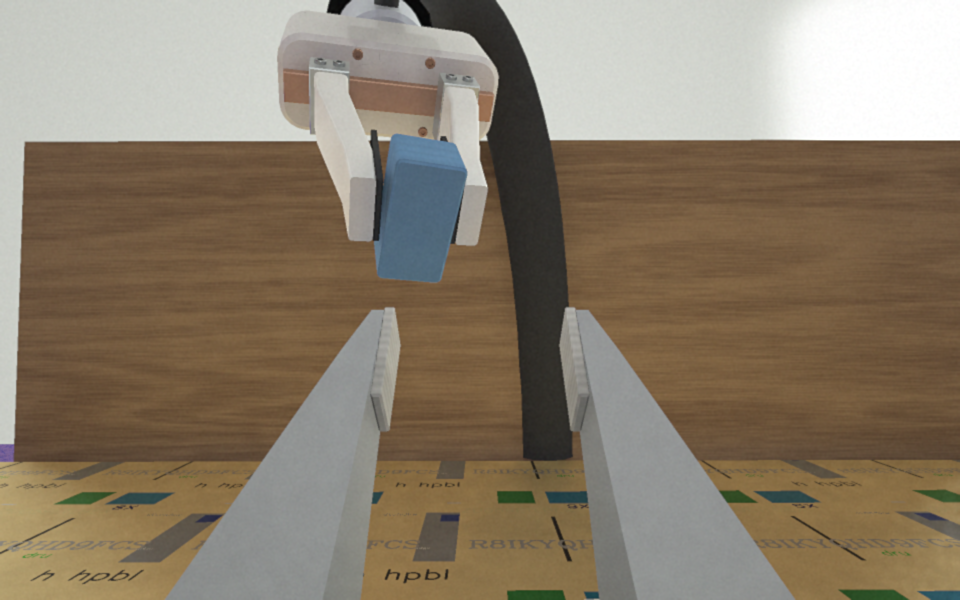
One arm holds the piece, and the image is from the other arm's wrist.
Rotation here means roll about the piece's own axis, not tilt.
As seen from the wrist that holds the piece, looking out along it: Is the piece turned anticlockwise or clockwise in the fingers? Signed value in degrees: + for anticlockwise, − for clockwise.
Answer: +5
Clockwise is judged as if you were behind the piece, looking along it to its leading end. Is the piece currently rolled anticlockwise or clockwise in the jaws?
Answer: anticlockwise
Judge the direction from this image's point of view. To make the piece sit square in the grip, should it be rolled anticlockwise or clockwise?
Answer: anticlockwise
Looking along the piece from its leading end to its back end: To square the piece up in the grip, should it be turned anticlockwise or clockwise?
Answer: anticlockwise
